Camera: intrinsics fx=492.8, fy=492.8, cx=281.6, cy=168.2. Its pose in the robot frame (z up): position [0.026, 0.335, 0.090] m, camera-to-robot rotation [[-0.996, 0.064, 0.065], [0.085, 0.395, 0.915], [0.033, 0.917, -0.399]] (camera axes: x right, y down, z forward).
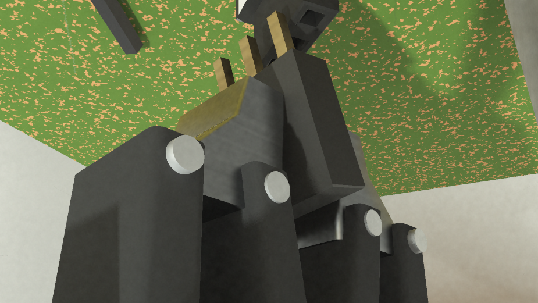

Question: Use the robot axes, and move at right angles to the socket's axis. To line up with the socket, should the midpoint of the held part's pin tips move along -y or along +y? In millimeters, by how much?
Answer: +y, 4.4 mm
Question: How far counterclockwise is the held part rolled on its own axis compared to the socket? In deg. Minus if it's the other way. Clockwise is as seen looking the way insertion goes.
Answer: -21
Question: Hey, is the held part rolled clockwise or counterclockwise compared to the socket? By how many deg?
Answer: Clockwise, 21°
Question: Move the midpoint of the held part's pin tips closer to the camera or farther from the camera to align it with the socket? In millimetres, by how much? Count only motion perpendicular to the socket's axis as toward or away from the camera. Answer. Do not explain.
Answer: Farther, 3.6 mm
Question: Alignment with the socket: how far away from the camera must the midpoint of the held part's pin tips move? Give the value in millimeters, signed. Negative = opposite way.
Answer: 3.6
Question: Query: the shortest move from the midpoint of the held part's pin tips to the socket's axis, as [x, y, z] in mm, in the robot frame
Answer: [-8.8, 4.4, 0.0]
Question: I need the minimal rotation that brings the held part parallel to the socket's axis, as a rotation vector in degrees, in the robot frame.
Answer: [6, 12, 0]
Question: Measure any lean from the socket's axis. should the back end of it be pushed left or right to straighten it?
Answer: left
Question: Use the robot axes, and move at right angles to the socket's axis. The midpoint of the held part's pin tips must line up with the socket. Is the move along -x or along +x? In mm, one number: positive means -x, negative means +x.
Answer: 8.8
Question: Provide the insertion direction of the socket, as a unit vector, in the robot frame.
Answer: [0.00, 0.00, -1.00]
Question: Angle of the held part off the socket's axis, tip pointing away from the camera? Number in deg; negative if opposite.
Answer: -6
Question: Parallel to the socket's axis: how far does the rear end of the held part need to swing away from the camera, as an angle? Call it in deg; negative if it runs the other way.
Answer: -6
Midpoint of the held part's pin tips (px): [246, 40]
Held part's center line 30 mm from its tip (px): [285, 185]
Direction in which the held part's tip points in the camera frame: [-0.25, -0.92, 0.30]
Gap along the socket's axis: 1.2 mm
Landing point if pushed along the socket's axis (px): [246, 34]
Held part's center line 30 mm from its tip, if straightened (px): [247, 185]
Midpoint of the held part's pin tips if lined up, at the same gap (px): [293, 50]
